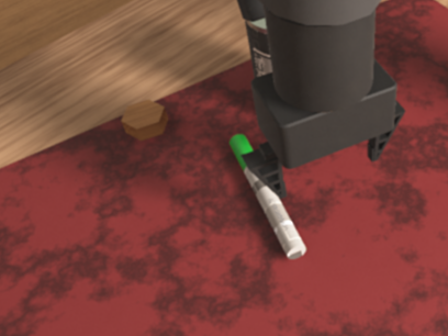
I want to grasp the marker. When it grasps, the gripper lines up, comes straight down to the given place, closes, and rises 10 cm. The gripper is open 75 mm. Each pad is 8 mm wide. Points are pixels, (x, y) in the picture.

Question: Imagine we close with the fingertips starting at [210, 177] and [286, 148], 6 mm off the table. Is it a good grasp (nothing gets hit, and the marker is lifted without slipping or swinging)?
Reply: Yes.
